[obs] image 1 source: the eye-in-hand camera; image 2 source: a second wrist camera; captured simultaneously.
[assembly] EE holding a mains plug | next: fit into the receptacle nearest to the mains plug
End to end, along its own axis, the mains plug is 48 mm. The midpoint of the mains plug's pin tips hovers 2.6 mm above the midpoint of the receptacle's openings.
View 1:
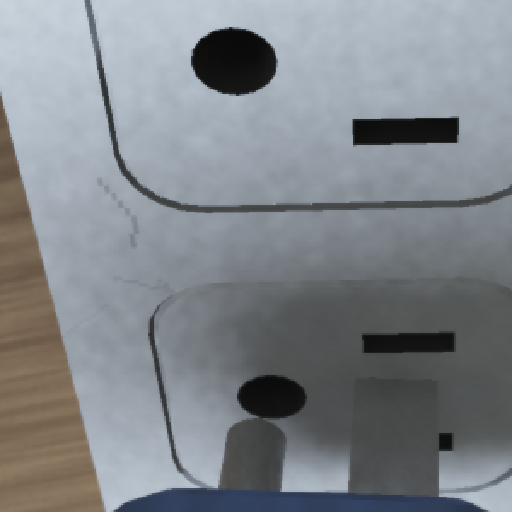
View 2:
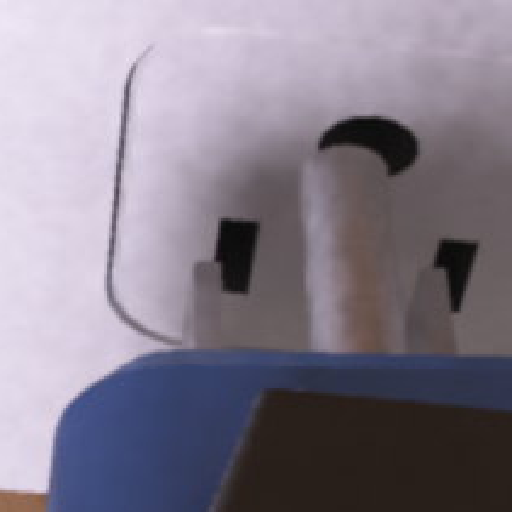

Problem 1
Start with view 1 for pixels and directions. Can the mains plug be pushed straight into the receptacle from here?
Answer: Not yet. Swing the mains plug's rear end 2.7° right and 5.1° away from the camera, pivoting on its tip. Shift the mains plug 1 mm right and 2 mm towards the camera. Then push it straight in.
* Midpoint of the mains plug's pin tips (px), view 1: (330, 437)
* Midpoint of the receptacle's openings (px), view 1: (345, 396)
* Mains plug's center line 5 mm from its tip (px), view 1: (326, 488)
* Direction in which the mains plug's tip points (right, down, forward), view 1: [0.05, -0.54, 0.84]
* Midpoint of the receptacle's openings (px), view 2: (354, 213)
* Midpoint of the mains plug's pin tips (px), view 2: (326, 237)
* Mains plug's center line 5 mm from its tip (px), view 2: (332, 315)
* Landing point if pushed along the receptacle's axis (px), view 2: (327, 197)
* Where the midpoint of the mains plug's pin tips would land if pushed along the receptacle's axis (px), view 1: (331, 409)
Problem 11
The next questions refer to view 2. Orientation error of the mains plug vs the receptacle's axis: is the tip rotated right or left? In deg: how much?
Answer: 5.5° left
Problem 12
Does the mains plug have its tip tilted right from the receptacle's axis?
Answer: No
